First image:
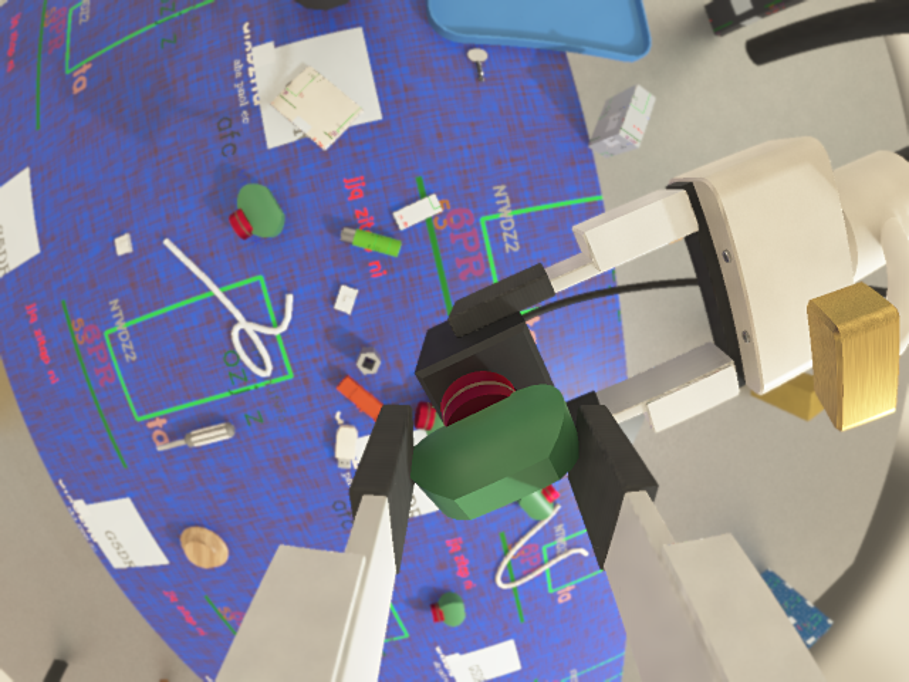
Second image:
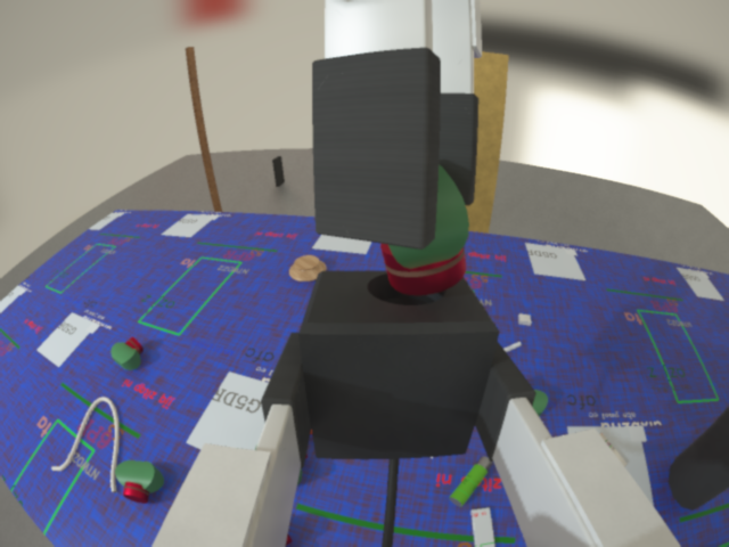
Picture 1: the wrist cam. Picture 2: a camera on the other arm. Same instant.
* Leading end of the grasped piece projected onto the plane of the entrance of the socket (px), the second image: [427, 286]
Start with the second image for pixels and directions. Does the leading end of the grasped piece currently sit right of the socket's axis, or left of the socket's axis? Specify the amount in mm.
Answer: Right, 6.9 mm
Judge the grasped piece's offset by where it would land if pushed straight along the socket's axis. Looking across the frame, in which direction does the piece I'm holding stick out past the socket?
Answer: To the right.
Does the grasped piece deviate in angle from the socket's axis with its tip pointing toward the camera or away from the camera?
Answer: Away
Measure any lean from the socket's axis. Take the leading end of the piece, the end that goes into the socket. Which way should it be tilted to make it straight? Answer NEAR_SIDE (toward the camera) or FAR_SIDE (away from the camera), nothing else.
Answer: NEAR_SIDE
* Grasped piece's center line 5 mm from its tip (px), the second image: [425, 261]
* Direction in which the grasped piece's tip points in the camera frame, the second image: [0.26, 0.87, 0.43]
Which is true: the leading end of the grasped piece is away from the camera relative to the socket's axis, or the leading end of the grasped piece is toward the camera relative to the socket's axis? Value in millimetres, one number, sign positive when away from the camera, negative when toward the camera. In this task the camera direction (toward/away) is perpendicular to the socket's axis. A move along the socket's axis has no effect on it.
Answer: 1.7
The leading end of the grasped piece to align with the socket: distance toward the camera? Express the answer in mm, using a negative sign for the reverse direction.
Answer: 1.7
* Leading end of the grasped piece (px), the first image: [478, 401]
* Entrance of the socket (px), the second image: [406, 286]
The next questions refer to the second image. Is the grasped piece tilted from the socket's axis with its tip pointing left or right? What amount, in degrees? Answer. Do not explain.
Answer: Right, 14.1 degrees
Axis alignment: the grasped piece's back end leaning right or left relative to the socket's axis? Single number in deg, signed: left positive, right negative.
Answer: 14.1
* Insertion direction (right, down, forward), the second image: [0.00, 0.92, 0.38]
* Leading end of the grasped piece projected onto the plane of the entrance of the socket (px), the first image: [477, 396]
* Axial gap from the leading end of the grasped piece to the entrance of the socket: 4.1 mm
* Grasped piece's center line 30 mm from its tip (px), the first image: [499, 464]
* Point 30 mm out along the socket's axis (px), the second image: [410, 195]
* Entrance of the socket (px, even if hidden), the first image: [487, 412]
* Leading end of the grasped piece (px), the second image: [428, 274]
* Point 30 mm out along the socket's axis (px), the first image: [493, 459]
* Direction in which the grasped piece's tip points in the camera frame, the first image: [-0.16, -0.48, 0.86]
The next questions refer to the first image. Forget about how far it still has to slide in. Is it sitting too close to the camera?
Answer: Yes
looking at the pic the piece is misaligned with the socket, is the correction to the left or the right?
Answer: to the right
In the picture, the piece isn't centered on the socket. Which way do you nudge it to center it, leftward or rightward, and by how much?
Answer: Rightward, 2.9 mm
